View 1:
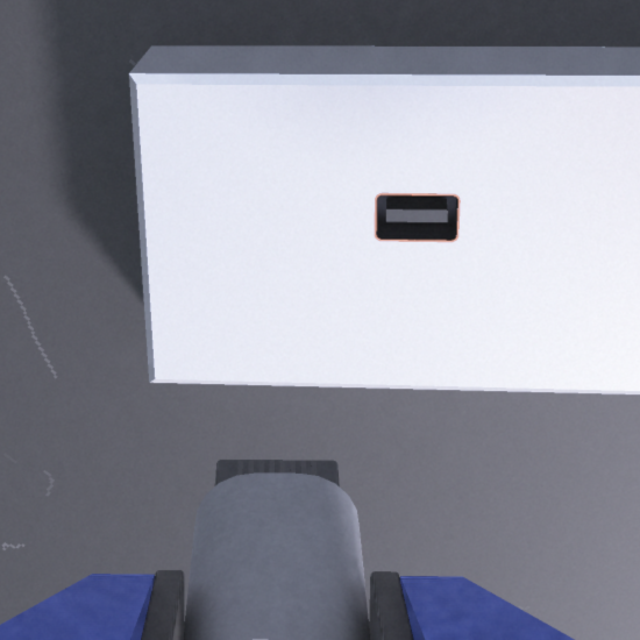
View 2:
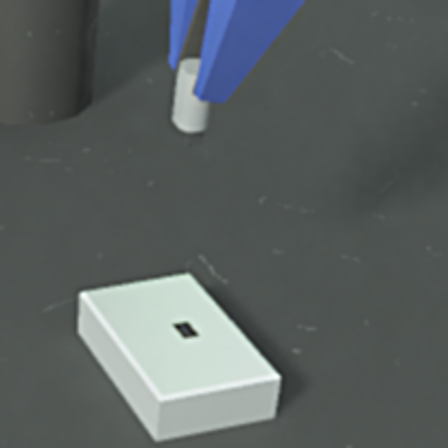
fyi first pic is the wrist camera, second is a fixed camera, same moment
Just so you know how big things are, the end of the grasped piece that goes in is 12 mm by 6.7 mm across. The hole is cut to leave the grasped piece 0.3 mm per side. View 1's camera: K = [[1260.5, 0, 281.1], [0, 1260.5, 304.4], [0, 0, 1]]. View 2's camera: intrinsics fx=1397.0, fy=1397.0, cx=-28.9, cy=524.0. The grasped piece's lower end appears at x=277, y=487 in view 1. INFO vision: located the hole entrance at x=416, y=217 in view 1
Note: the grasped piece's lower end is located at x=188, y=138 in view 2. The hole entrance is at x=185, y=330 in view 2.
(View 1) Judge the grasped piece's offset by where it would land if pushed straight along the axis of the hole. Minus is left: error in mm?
-15.1 mm
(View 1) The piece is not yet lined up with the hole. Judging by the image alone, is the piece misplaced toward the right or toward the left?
Toward the left
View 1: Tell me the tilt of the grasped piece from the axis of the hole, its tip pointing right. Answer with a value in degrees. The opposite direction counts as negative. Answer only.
-5
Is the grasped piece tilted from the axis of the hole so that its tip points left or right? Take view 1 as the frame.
Left
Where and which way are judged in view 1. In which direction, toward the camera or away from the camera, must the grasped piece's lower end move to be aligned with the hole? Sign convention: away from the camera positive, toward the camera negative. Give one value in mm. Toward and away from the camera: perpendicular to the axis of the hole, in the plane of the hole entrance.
-0.6
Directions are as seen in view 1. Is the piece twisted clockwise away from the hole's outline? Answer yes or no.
Yes
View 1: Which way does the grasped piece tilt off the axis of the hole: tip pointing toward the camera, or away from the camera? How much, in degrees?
Toward, 1°
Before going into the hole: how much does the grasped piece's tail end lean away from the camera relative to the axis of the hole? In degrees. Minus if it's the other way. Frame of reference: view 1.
1
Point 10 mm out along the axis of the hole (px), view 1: x=417, y=240
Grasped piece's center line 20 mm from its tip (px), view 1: x=276, y=616
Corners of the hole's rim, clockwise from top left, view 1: x=376, y=194, x=458, y=195, x=456, y=240, x=376, y=239
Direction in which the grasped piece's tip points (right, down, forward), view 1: [0.00, -0.42, 0.91]
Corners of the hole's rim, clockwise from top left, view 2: x=171, y=324, x=187, y=321, x=200, y=336, x=184, y=339
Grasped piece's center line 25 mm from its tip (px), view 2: x=195, y=79
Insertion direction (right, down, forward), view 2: [0.01, 0.77, 0.64]
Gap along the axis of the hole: 79.7 mm
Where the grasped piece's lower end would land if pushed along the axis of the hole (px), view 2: x=171, y=312
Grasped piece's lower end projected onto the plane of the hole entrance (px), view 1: x=320, y=216
